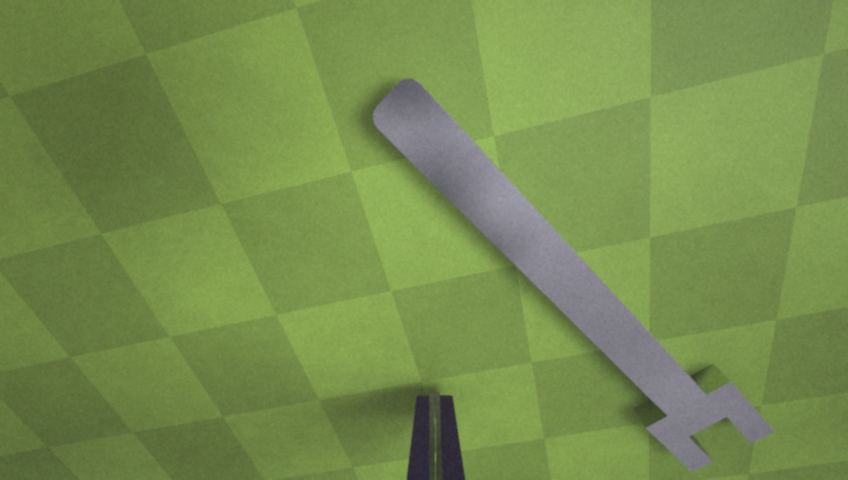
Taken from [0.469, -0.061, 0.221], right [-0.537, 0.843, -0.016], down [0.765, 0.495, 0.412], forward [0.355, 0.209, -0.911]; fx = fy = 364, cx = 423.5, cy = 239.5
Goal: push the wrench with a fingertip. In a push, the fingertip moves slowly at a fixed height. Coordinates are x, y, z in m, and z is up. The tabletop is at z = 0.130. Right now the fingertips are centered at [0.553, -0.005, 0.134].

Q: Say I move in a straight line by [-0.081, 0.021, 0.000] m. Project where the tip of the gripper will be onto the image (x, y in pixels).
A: [669, 257]

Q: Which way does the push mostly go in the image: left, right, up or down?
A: right

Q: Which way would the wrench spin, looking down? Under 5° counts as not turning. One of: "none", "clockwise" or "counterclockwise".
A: clockwise

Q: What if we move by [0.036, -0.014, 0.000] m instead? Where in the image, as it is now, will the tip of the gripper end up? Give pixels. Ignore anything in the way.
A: [347, 454]
